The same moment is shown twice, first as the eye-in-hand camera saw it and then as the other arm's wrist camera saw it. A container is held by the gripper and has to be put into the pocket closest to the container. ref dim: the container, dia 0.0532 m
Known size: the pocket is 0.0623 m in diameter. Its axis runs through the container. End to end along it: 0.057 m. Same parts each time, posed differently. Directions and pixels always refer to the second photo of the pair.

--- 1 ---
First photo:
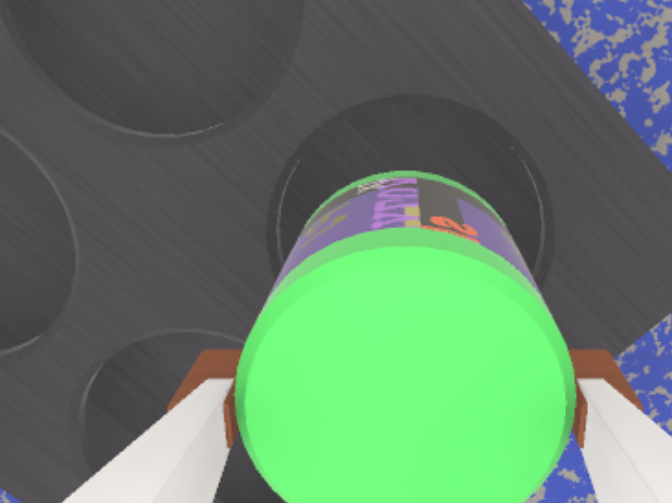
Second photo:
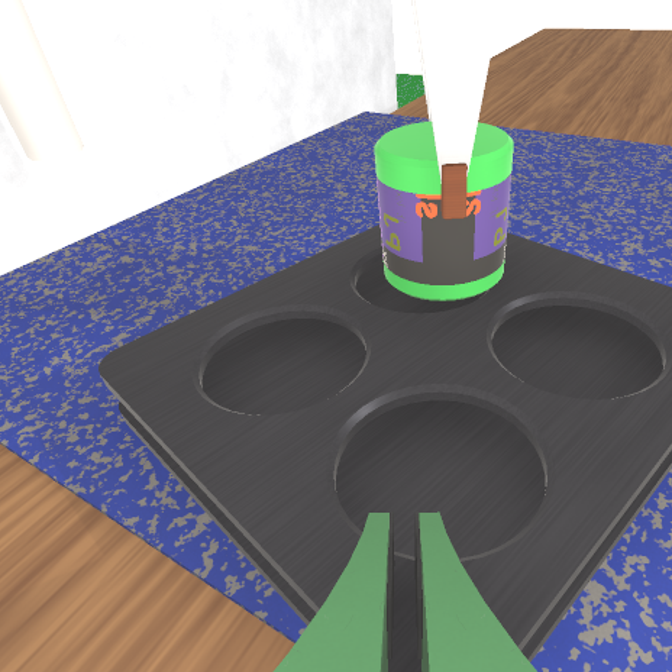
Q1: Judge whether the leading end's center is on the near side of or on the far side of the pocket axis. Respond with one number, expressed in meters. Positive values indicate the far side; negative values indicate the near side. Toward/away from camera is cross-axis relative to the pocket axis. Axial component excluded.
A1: -0.001

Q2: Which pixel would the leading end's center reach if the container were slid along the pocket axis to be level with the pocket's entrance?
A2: [443, 272]

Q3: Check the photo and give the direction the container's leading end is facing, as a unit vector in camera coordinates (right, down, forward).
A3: [0.05, 0.78, 0.63]

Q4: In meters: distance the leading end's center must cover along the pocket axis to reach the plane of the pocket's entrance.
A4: 0.001 m

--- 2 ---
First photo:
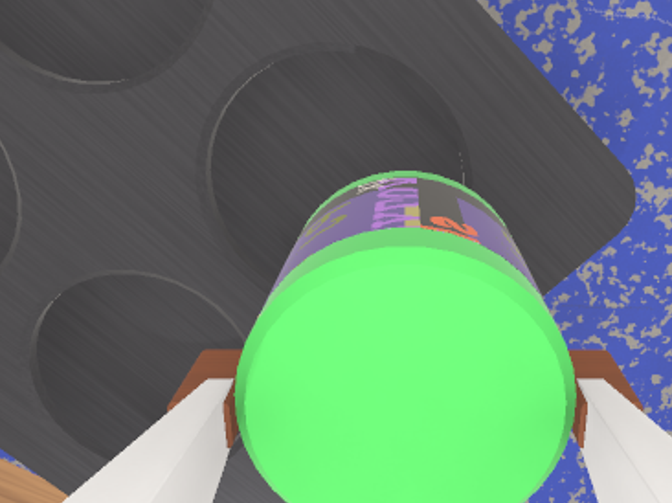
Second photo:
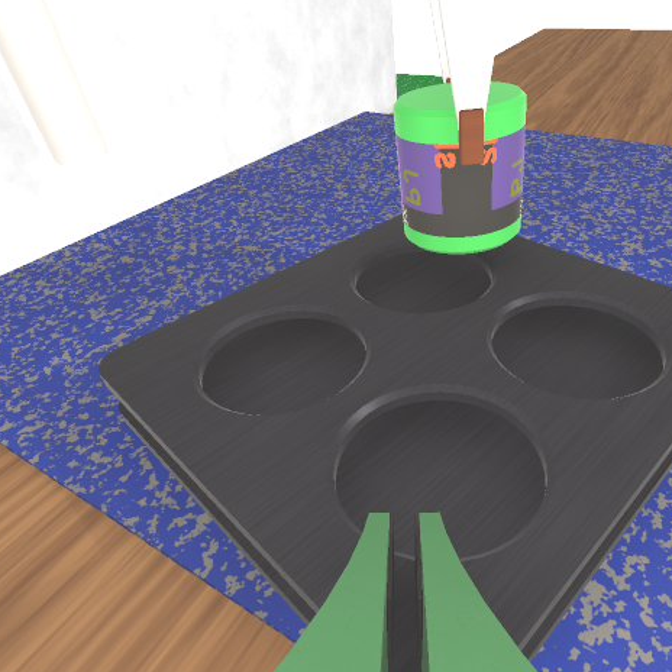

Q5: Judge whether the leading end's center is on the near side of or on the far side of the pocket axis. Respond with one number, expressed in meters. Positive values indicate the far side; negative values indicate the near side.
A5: 0.019

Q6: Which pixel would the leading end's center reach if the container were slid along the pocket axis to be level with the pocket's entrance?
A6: [461, 251]

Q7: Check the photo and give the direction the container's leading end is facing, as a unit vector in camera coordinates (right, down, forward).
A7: [0.09, 0.79, 0.61]

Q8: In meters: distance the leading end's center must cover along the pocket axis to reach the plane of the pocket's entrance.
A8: 0.011 m

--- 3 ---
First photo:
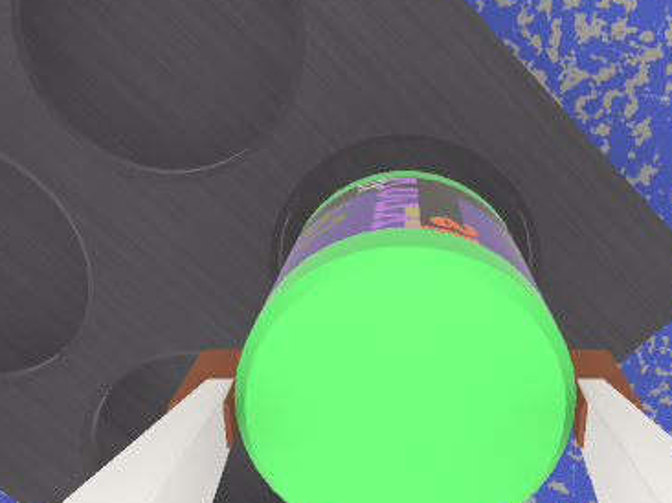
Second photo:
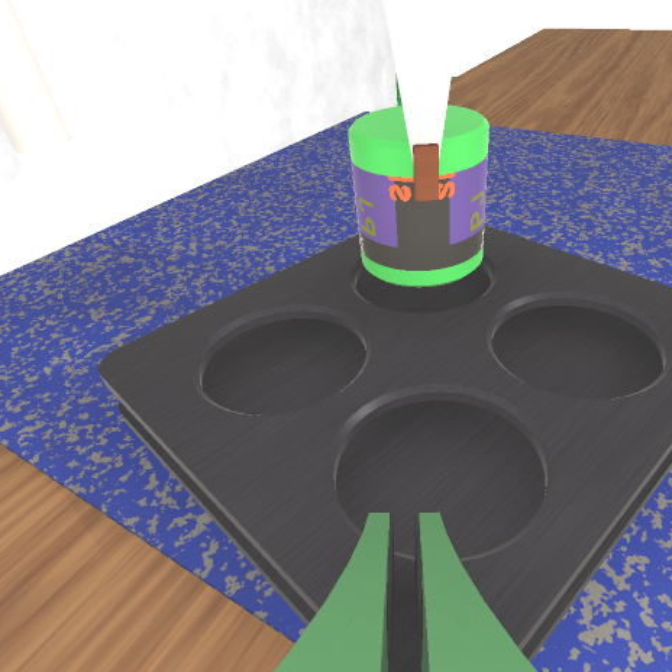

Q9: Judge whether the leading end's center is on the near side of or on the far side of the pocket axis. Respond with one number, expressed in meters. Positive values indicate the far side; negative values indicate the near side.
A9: 0.000

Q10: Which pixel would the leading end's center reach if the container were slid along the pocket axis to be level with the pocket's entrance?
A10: [422, 272]

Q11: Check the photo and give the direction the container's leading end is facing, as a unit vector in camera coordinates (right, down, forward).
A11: [0.05, 0.78, 0.63]

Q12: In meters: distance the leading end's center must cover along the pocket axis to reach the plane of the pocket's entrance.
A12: 0.007 m
